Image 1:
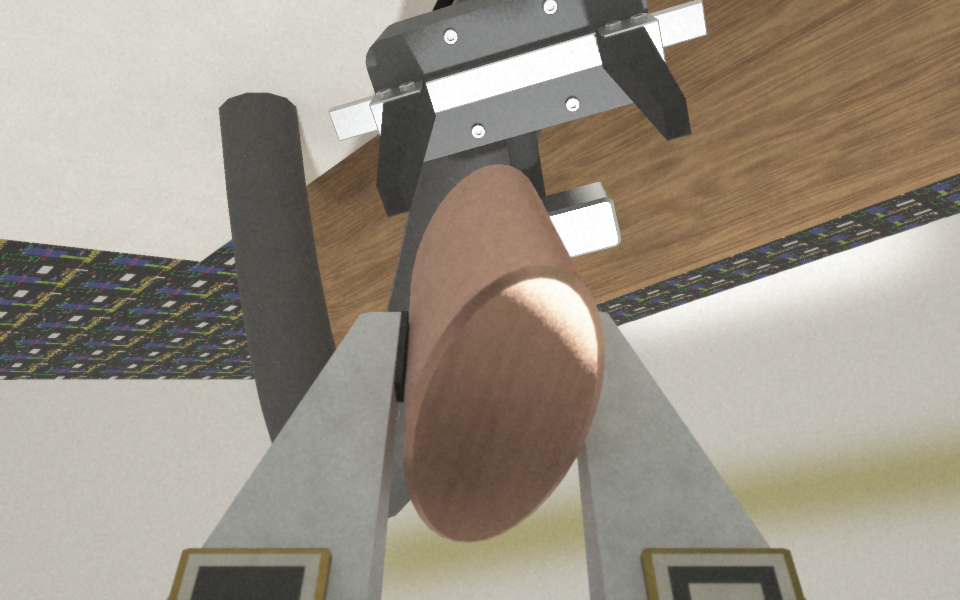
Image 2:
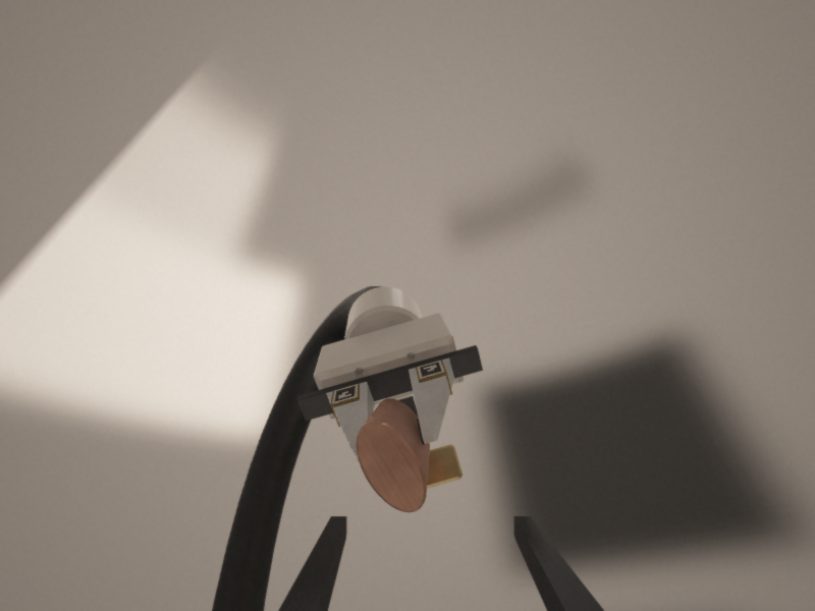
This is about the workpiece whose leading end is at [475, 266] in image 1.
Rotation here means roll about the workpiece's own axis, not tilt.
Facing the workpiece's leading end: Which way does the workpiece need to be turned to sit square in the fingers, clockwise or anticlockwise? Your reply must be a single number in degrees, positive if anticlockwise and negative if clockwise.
-17
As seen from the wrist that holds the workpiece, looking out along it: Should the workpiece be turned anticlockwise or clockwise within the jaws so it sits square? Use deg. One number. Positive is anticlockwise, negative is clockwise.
17
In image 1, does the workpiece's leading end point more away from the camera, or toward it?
Away
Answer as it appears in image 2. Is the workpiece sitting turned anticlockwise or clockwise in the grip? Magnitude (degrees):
Anticlockwise, 17°
